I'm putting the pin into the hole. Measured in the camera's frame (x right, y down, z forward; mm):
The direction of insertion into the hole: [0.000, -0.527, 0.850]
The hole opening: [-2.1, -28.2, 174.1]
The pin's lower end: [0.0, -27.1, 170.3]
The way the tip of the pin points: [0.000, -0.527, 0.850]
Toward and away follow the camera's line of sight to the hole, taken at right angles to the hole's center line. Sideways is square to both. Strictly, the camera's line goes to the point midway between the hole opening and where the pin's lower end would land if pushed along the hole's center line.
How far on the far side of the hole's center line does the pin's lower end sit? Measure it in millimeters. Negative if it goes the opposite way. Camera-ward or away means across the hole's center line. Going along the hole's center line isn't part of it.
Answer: -1.1
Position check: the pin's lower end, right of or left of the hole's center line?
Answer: right
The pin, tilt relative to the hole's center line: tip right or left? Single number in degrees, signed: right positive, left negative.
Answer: 0
